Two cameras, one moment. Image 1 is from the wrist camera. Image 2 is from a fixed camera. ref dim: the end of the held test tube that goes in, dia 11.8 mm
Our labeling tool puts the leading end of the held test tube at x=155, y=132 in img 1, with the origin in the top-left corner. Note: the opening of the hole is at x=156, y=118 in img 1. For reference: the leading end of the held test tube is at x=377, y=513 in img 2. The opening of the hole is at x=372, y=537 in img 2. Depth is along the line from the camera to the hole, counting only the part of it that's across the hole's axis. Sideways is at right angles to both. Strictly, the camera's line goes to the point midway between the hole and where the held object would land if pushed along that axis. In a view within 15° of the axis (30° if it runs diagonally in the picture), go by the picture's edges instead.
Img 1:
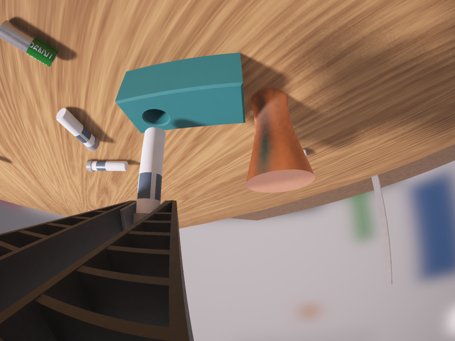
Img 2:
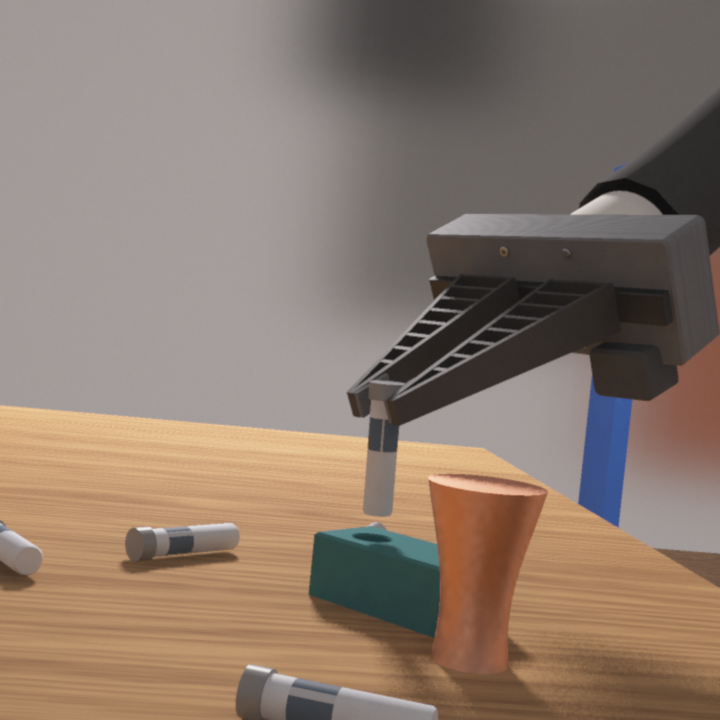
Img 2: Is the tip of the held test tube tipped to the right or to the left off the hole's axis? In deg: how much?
1.2° right

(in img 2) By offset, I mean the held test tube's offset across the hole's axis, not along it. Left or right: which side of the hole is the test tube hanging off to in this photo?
right

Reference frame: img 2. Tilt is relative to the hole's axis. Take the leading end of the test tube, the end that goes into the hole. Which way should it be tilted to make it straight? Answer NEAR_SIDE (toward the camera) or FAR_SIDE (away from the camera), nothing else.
NEAR_SIDE

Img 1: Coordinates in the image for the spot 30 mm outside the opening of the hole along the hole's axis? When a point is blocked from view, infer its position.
x=148, y=165

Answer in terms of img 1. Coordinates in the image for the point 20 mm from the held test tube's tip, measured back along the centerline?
x=151, y=165

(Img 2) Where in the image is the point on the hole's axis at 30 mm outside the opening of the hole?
x=379, y=462

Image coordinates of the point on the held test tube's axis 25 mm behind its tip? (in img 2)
x=382, y=451

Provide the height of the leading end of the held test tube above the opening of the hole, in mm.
9.8

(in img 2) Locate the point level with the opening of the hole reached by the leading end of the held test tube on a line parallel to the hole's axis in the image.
x=374, y=538

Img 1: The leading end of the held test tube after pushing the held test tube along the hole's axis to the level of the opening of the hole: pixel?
x=158, y=117

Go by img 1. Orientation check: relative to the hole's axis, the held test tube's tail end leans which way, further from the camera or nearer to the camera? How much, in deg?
1.9° further

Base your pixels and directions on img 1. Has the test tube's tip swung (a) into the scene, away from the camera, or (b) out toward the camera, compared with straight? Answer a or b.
b

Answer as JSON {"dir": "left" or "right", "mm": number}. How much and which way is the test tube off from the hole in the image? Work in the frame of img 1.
{"dir": "right", "mm": 1.1}

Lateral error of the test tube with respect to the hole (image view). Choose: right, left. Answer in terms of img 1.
Right
